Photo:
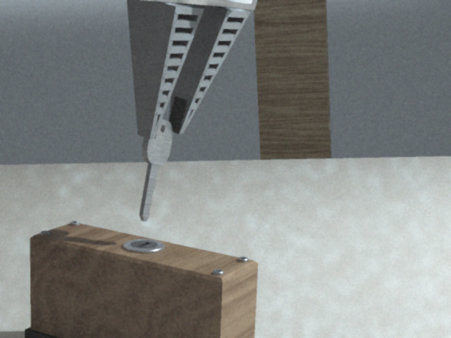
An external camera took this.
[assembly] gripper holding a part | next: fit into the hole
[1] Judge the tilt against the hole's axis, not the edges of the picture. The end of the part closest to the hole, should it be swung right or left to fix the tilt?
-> It should be swung right.
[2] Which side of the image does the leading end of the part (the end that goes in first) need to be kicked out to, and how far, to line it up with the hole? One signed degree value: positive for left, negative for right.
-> -9°
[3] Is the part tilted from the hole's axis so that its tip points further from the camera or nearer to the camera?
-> nearer
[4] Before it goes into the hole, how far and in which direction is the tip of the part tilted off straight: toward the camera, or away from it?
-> 12° toward the camera
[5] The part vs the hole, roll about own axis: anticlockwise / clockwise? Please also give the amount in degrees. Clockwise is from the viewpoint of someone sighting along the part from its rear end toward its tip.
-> Can't tell exactly from this view: somewhere between 24 degrees clockwise and 7 degrees anticlockwise. I'd look again from closer, or from another side.
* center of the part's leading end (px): (143, 221)
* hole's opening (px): (144, 244)
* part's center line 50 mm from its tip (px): (160, 123)
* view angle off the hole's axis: 73 degrees
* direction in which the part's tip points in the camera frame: [-0.17, 0.99, -0.02]
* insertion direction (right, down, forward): [-0.04, 0.98, 0.21]
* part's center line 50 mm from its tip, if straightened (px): (145, 123)
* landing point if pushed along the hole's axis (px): (143, 242)
